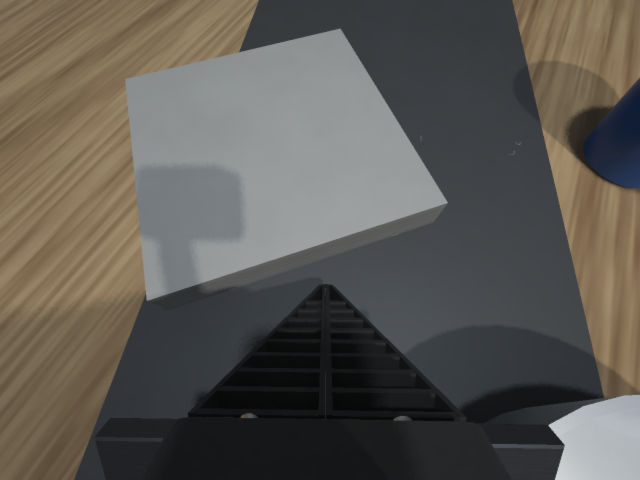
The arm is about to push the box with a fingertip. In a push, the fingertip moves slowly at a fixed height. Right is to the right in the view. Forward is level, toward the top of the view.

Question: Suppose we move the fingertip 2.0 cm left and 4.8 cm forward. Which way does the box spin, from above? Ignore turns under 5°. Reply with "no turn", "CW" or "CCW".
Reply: no turn

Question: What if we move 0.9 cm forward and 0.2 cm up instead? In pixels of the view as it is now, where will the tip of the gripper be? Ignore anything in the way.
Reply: (325, 277)
